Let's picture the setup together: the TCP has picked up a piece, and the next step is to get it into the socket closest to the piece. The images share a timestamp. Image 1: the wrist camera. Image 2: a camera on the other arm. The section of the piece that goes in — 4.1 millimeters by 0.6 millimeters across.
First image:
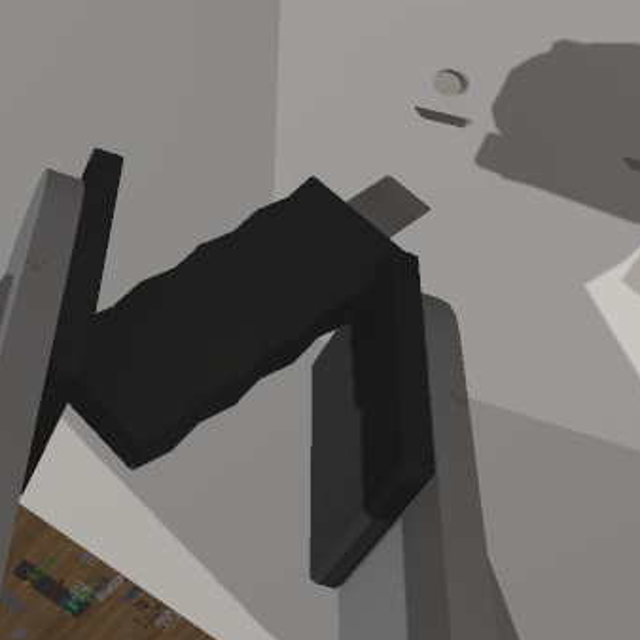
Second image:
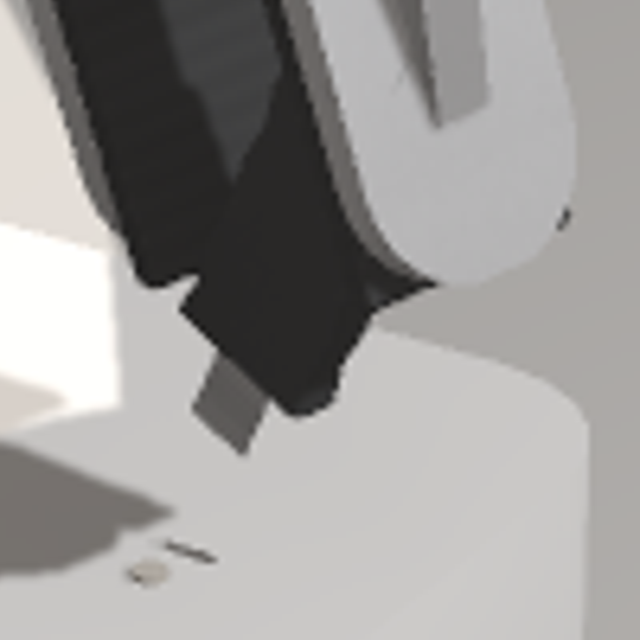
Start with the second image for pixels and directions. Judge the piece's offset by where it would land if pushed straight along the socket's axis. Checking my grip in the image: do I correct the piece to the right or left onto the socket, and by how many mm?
Left, 2.0 mm

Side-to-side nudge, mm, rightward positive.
-2.0 mm

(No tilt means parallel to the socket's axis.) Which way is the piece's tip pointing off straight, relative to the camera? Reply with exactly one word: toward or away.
away

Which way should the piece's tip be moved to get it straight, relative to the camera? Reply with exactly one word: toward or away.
toward

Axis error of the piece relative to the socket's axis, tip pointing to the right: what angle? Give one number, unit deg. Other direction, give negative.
-18

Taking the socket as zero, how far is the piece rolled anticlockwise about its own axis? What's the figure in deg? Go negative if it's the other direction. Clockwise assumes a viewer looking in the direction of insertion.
-10

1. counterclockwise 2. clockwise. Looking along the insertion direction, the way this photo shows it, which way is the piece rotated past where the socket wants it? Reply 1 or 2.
2

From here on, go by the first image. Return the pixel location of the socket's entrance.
[443, 118]

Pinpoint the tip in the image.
[408, 194]

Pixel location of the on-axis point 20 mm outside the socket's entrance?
[354, 299]

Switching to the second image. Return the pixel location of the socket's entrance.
[184, 550]

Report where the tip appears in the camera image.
[221, 433]

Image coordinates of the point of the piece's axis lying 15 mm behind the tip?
[314, 223]

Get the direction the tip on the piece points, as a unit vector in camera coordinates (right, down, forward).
[-0.26, 0.72, 0.64]

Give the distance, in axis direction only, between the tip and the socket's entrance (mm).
5.9 mm

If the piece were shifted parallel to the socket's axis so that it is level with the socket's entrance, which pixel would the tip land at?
[221, 532]

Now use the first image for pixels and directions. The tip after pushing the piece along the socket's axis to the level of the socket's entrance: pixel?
[432, 146]
